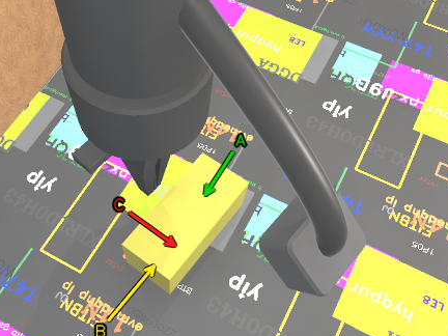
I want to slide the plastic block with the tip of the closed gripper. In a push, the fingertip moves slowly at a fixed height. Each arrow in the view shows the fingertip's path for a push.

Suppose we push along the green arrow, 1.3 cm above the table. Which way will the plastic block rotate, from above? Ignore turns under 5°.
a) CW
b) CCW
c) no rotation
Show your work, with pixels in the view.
The push goes from (232, 152) to (205, 194).
In the view, it goes mostly down.
The center of mass is at (186, 223).
The push's line passes through the center of mass.
Pushing down, through the center of mass, slides it with almost no turn.
Answer: c
